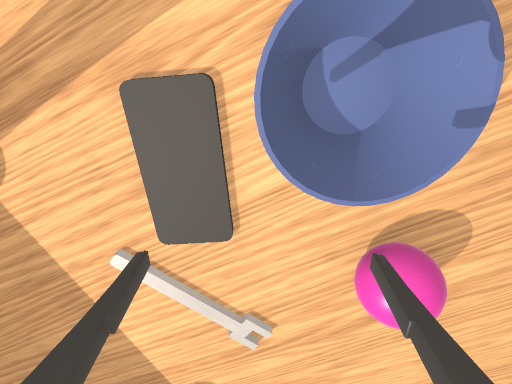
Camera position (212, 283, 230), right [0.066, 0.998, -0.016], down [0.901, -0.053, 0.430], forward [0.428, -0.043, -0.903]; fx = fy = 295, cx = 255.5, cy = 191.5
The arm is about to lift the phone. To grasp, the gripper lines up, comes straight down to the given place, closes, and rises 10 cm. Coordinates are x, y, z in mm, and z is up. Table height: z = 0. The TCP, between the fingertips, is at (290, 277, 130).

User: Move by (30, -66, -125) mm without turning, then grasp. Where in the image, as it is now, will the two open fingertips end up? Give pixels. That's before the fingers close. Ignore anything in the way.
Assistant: (131, 197) and (240, 197)

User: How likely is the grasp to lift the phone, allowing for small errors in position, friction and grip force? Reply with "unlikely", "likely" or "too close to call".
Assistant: likely
